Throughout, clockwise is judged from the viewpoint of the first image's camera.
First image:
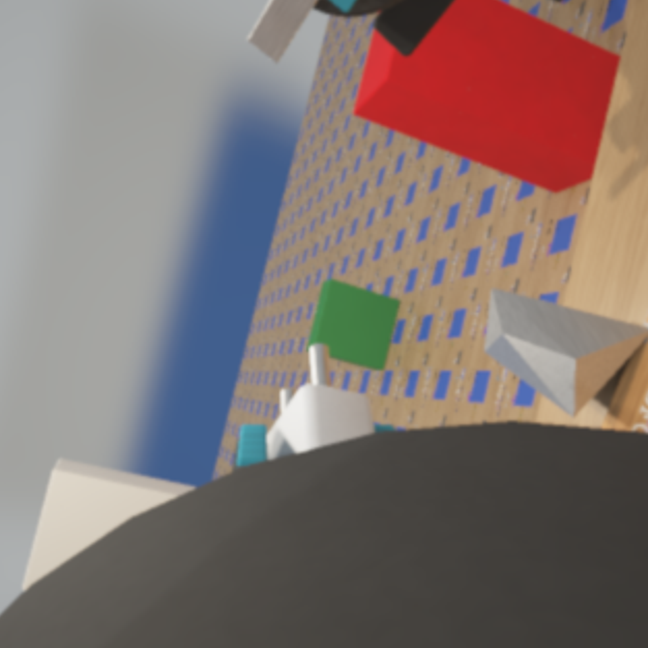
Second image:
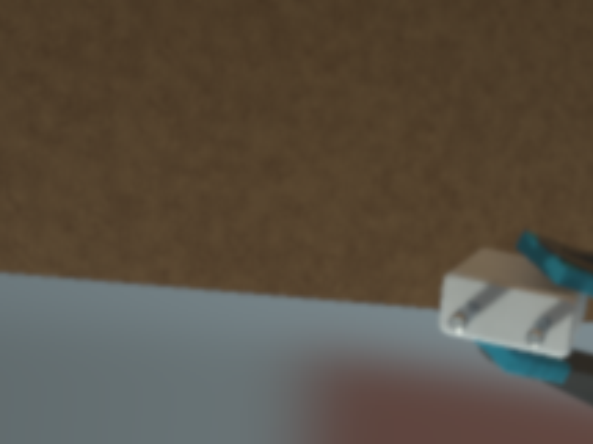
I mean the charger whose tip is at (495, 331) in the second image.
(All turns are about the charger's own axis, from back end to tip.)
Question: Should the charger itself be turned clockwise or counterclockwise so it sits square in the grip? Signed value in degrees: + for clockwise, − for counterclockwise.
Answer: -20
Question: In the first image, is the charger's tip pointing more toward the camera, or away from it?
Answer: away
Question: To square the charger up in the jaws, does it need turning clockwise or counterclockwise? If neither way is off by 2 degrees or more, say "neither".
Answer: counterclockwise
